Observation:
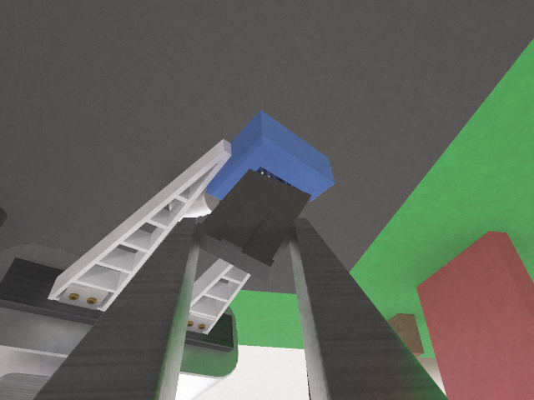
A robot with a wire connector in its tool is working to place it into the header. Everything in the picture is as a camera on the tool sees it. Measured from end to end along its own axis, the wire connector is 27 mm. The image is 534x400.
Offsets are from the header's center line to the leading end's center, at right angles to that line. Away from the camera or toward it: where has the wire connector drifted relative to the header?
Toward it
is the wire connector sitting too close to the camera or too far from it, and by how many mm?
too close to the camera, 11 mm
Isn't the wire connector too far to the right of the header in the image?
Yes
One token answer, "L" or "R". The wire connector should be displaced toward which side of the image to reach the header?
L
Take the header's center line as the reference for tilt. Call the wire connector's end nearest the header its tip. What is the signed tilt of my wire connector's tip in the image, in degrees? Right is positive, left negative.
31°
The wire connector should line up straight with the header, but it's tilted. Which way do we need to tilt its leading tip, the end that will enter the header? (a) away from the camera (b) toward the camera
b
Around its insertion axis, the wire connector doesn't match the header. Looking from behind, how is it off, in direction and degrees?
Counter-clockwise by 36°
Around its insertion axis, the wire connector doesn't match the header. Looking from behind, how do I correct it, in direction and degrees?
Clockwise by 36°
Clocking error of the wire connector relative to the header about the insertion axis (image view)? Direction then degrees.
CCW 36 deg
